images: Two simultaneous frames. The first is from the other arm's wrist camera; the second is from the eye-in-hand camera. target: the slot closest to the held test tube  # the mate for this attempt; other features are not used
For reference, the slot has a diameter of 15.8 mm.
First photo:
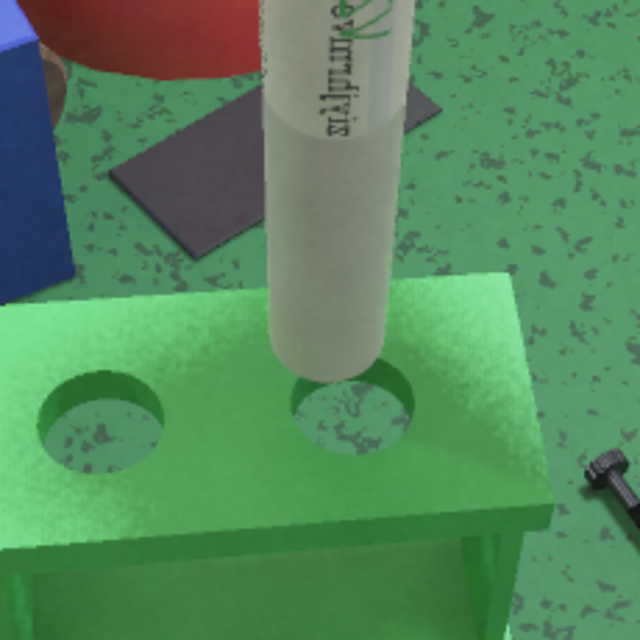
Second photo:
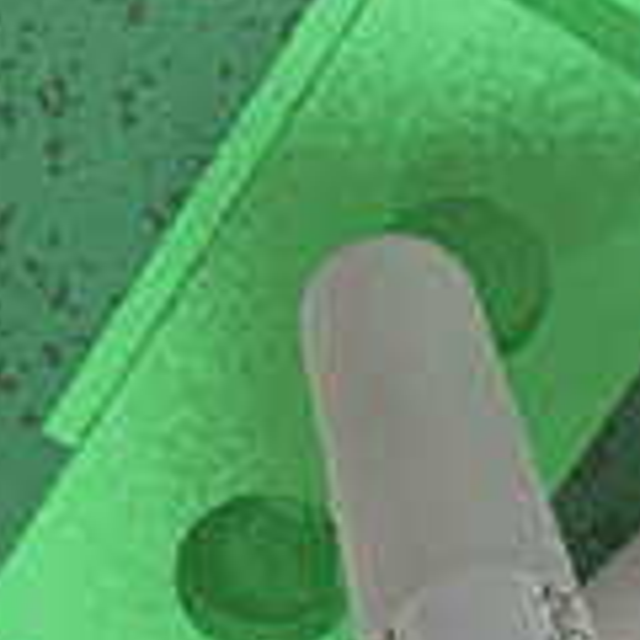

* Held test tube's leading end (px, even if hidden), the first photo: (327, 334)
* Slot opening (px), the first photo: (352, 402)
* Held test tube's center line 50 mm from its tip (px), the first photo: (334, 100)
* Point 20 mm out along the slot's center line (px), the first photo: (356, 305)
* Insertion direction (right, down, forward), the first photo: [-0.06, 0.57, 0.82]
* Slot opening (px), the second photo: (459, 284)
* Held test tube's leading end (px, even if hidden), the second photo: (388, 312)
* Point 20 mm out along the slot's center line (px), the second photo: (462, 367)
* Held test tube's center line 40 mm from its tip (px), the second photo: (454, 559)
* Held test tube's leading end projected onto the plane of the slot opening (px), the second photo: (389, 281)
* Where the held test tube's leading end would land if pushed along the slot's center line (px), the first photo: (326, 371)
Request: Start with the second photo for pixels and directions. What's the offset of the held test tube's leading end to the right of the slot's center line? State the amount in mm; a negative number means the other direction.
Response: -5.9
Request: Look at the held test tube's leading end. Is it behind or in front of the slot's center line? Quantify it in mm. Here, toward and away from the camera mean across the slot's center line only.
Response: In front, 0.3 mm
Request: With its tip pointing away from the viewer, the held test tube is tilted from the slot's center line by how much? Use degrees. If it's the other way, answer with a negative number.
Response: -5
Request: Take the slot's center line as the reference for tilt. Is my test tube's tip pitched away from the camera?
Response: No.
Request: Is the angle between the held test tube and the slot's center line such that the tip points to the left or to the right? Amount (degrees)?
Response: Left, 7 degrees
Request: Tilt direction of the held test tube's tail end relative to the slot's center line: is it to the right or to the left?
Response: Right
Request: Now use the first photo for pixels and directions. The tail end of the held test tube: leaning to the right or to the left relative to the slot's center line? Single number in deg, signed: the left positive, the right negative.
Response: 0
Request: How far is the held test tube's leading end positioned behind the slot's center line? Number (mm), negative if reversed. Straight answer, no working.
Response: 4.7
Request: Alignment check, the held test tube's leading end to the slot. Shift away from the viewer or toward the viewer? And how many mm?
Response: Toward, 4.7 mm
